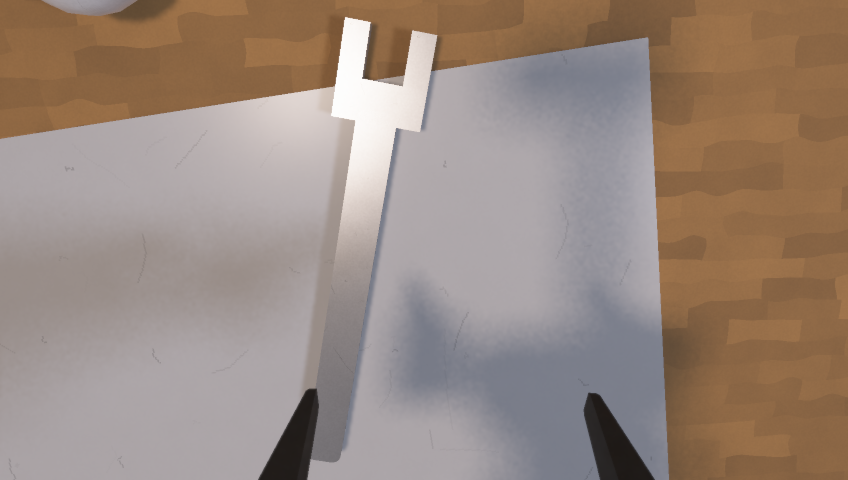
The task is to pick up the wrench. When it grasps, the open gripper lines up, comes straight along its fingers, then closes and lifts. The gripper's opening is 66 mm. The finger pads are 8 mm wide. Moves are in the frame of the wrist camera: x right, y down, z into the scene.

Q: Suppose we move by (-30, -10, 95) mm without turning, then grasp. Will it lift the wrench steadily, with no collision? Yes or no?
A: Yes

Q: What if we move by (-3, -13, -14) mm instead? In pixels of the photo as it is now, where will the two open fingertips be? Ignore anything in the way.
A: (294, 354) and (592, 359)

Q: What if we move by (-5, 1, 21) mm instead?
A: (314, 381) and (547, 385)

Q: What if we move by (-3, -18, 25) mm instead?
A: (321, 312) and (549, 316)

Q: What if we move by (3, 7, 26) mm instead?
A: (345, 396) and (571, 399)

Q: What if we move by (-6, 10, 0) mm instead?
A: (295, 438) and (563, 442)

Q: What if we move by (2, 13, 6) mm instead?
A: (329, 442) and (586, 445)
